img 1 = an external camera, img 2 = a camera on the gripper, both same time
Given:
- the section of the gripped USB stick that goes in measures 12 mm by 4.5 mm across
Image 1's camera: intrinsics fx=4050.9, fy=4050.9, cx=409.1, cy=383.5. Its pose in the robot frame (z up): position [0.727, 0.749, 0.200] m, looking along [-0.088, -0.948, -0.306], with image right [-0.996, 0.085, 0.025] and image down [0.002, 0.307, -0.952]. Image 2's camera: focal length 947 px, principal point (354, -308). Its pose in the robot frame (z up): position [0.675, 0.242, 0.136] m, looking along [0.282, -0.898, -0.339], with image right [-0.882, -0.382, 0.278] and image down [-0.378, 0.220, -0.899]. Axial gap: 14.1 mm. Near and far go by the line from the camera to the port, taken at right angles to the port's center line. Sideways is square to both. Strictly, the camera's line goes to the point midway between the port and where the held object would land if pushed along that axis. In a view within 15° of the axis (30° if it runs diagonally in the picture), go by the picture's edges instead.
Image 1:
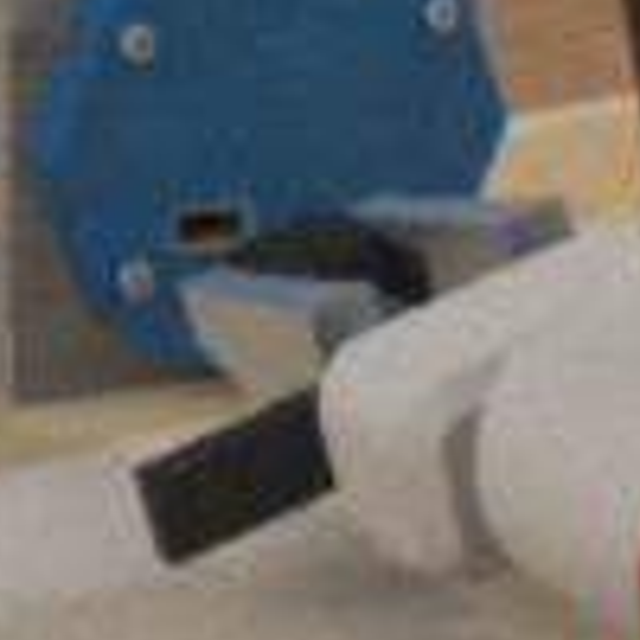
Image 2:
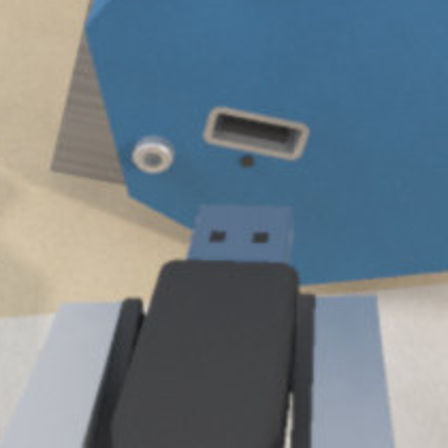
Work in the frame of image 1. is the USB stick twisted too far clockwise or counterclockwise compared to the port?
counterclockwise
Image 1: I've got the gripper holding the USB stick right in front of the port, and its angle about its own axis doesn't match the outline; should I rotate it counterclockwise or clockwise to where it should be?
Rotate it 16° clockwise.
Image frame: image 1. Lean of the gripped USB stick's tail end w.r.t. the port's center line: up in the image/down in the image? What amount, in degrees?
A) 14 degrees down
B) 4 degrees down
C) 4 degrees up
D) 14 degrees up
C
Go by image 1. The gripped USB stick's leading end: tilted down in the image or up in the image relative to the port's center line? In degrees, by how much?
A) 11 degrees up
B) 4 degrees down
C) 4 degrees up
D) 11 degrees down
B
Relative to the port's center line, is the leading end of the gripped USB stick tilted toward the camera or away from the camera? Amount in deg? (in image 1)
Away, 10 degrees
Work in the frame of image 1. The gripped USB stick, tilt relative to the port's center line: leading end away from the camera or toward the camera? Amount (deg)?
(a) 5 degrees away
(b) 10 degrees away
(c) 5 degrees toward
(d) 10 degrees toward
b
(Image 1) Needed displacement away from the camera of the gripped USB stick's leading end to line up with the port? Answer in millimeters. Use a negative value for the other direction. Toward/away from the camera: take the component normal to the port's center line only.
0
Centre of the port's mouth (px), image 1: (211, 226)
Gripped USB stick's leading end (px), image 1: (252, 249)
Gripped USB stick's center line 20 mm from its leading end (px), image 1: (299, 263)
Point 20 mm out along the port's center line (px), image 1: (270, 258)
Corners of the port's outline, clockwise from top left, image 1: (175, 215), (247, 206), (246, 237), (175, 245)
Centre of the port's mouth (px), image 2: (256, 133)
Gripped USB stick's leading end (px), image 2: (246, 219)
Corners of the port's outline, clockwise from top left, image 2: (217, 111), (302, 129), (293, 154), (210, 137)
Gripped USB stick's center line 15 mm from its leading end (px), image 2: (226, 315)
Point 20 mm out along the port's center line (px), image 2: (243, 261)
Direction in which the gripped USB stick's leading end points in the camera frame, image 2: [0.05, -0.18, 0.98]
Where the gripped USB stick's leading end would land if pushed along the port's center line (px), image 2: (255, 133)
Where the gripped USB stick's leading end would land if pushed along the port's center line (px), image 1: (210, 226)
